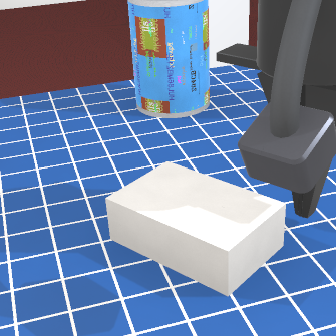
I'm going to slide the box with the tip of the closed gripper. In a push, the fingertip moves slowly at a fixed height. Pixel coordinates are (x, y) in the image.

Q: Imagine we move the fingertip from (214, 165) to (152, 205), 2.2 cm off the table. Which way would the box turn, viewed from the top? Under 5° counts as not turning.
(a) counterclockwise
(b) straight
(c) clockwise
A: a

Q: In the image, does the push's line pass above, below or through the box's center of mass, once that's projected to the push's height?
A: Above it

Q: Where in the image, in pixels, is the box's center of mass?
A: (194, 221)
